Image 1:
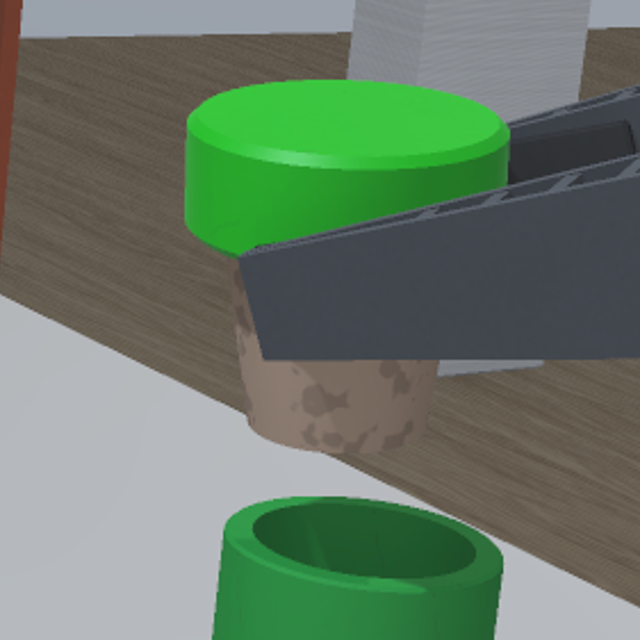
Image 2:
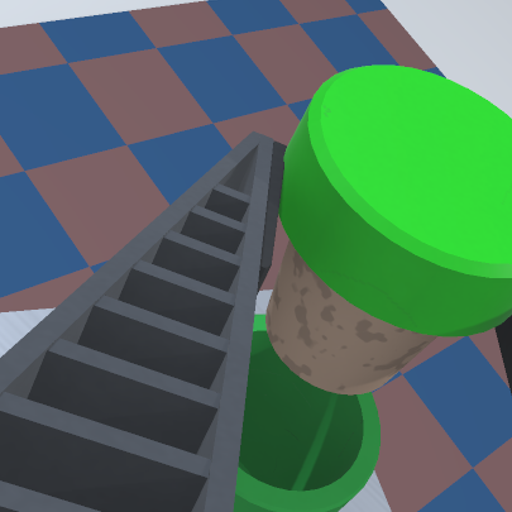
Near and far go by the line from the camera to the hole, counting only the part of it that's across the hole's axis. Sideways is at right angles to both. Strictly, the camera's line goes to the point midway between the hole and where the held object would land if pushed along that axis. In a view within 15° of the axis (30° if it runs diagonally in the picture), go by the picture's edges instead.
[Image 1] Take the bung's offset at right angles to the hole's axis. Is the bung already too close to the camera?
No
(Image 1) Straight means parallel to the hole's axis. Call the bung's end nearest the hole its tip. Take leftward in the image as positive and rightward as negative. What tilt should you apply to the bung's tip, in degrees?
4°
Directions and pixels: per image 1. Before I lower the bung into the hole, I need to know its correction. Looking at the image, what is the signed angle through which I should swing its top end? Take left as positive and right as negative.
-4°
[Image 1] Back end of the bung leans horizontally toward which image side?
Left
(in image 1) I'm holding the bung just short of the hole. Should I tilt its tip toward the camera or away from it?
Toward the camera.
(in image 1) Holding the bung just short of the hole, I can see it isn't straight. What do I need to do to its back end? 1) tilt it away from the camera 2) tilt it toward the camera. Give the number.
1
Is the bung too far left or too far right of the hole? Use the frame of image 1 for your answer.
left
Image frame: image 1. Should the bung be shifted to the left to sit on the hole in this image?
No
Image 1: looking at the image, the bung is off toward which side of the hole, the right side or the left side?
the left side
